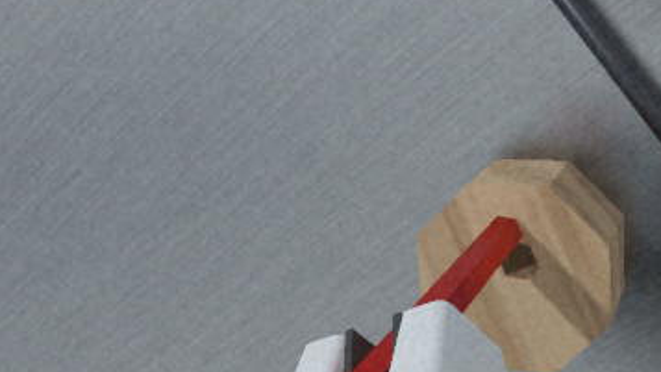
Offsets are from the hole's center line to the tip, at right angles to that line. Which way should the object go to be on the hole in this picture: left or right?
right

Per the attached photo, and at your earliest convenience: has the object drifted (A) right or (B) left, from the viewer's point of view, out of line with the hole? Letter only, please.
B

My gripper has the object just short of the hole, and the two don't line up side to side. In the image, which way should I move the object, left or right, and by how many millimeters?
Right, 2.3 mm

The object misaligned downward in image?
No

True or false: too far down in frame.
False
